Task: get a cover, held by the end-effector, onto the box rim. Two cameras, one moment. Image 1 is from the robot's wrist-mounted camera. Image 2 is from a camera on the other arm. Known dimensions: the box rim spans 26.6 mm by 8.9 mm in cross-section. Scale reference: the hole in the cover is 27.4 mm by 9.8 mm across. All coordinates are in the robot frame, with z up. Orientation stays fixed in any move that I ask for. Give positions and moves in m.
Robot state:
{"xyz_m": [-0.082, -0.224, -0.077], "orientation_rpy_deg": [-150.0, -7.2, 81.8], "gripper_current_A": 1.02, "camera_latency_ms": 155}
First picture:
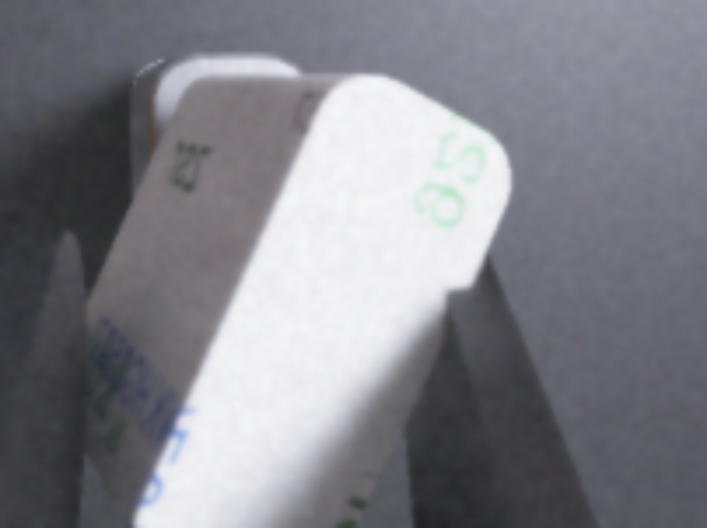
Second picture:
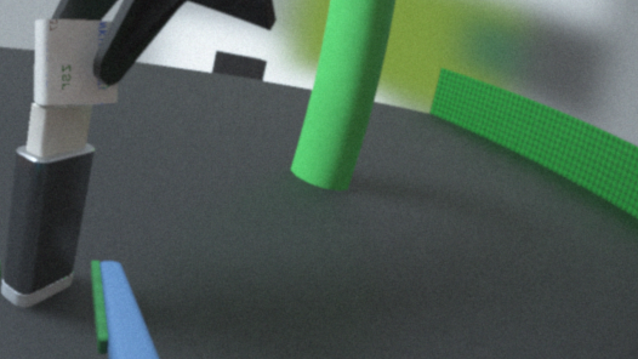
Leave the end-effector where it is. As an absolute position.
[-0.082, -0.224, -0.077]
